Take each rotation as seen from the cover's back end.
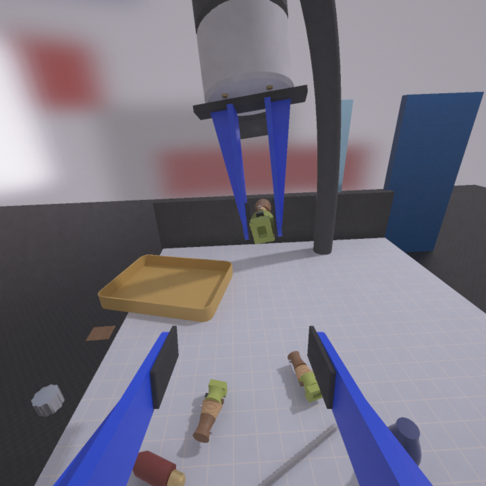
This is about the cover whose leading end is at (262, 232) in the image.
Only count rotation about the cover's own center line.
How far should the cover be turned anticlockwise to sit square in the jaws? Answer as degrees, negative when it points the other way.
7

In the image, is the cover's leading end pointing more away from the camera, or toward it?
toward

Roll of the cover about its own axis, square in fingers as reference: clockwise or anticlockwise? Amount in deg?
clockwise, 7°
